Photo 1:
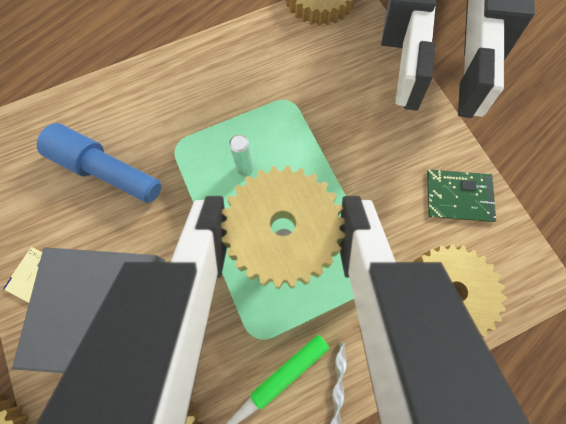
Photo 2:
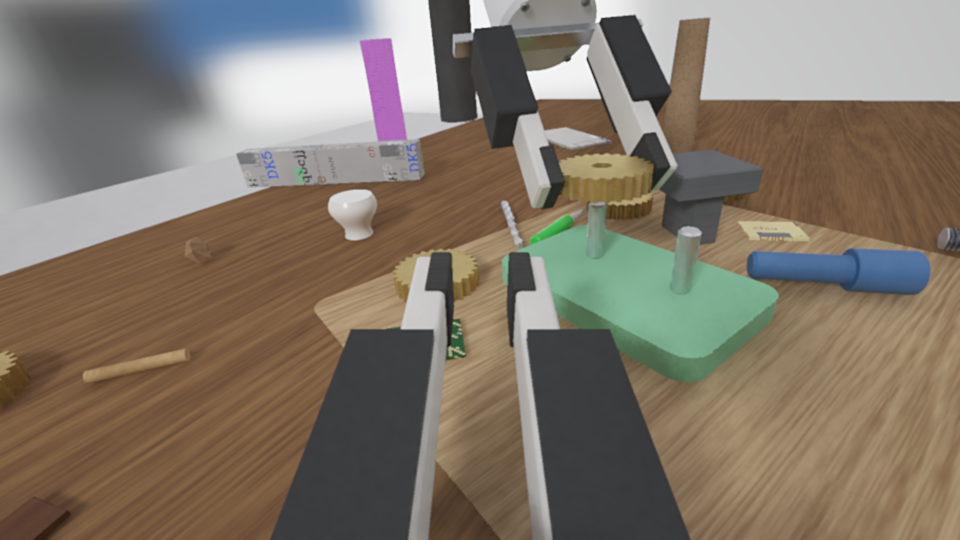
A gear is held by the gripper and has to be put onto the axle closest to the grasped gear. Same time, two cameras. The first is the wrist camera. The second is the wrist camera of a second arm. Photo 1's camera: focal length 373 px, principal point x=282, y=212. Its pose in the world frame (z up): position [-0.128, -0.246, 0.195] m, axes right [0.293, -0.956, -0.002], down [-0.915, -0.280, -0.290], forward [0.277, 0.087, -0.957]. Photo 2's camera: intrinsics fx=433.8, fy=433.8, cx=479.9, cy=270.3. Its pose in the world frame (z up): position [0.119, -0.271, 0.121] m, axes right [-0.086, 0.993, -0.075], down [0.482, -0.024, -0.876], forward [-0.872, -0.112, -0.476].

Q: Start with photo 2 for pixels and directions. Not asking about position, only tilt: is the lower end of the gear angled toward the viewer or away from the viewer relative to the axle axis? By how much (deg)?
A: Toward, 0.5°
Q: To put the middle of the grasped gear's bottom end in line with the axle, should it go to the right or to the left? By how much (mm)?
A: Left, 1.0 mm
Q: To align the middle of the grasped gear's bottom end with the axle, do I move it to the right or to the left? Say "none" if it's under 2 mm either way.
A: none
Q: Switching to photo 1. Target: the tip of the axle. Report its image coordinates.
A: x=283, y=238
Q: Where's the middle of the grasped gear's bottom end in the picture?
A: x=282, y=230
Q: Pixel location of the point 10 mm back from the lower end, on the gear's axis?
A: x=282, y=223
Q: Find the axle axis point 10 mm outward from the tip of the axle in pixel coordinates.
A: x=283, y=232
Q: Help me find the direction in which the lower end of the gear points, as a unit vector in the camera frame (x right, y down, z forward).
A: [0.00, 0.28, 0.96]
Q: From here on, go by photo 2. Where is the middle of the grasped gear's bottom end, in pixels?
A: x=600, y=187
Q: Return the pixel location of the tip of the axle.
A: x=597, y=203
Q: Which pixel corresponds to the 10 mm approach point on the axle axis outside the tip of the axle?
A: x=598, y=183
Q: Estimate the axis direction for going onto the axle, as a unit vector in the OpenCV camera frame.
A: [0.08, 0.88, 0.48]
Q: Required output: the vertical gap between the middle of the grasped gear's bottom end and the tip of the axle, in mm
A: 8.6 mm
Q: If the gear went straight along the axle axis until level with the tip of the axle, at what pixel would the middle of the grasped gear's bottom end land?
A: x=599, y=203
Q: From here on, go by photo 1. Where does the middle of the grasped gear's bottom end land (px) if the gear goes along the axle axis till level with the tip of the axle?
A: x=282, y=235
